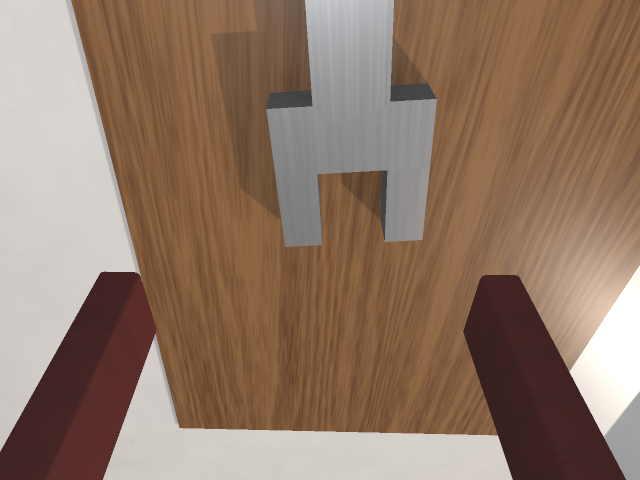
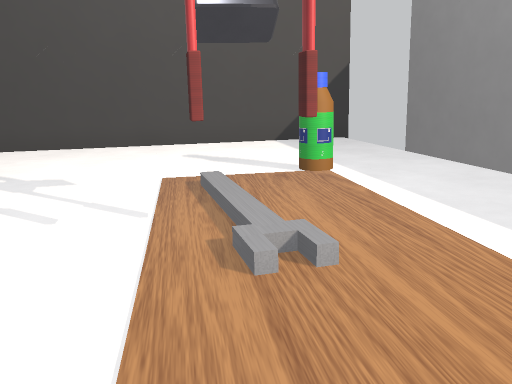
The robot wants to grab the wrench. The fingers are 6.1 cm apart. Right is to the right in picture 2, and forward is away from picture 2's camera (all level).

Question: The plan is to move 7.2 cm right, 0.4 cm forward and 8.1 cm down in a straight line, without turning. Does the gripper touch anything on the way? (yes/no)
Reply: yes
